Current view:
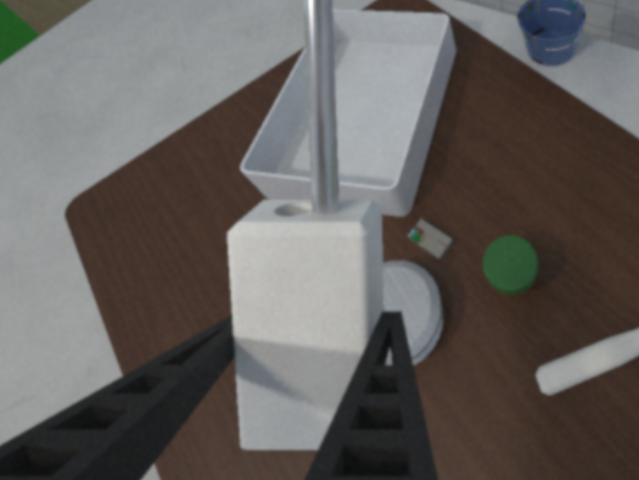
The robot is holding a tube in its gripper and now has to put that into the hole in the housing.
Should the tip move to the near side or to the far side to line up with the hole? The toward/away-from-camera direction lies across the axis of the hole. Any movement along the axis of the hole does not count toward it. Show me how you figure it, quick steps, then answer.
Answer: Tip at [325, 208], hole at [293, 209]
Gap along the axis ≈ 0.5 mm
Pushed straight in, it lands at [326, 210]
Its miss has a component of 5.6 px to the near side
Scale that way ≈ 1.55 px/mm
Offset = 5.6 / 1.55 = 3.6 mm
=> far side
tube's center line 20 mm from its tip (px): [322, 124]
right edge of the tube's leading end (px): [339, 207]
